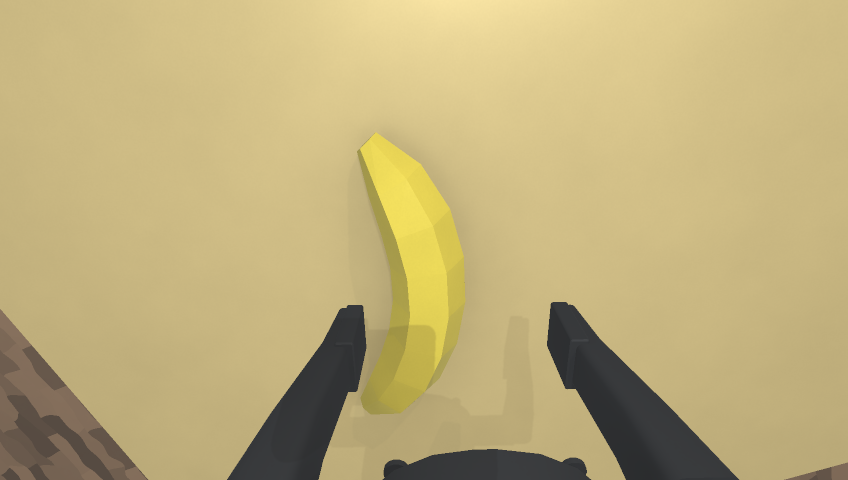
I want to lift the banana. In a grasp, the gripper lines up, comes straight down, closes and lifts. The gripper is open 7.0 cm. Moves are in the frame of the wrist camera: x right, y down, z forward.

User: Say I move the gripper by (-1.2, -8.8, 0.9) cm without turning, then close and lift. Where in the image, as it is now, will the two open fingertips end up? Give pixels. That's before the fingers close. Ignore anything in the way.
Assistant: (338, 103) and (513, 100)

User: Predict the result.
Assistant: The fingers miss it, and close on air.

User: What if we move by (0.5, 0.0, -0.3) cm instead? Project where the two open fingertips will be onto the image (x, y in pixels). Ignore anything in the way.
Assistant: (377, 329) and (563, 326)

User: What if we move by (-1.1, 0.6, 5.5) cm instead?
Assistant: (357, 318) and (496, 316)

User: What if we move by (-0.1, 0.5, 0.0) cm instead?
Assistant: (362, 339) and (545, 336)

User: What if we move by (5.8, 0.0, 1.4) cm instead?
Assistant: (508, 320) and (678, 317)
